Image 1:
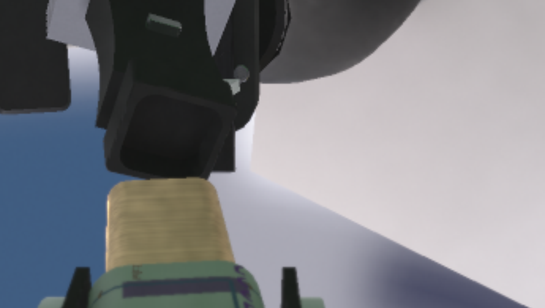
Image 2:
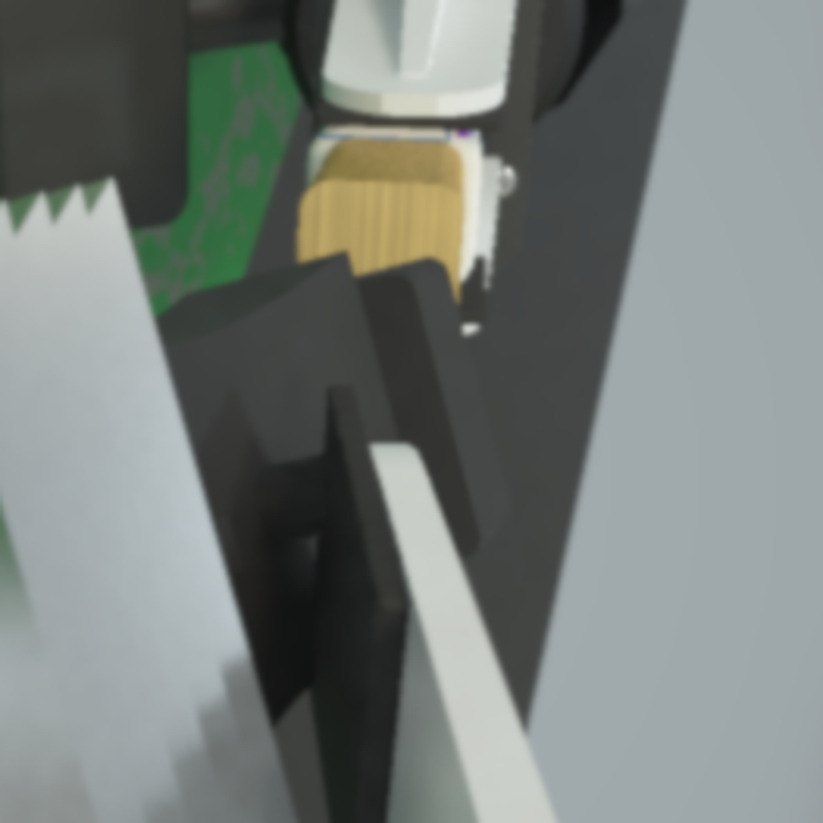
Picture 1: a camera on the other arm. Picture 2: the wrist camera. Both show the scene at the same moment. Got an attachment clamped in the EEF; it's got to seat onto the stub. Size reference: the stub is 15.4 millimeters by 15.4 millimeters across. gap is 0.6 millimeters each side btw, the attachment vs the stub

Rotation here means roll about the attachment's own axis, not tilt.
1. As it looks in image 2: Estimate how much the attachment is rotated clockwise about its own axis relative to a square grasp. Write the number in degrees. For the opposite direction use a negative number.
-18
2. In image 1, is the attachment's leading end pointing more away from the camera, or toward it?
Toward
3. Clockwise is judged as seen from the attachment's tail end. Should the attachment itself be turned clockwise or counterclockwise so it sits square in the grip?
Clockwise
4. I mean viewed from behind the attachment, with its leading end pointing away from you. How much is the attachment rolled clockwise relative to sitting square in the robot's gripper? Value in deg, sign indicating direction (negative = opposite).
-18
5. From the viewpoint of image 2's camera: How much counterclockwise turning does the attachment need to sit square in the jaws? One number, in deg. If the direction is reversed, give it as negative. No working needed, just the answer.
-18
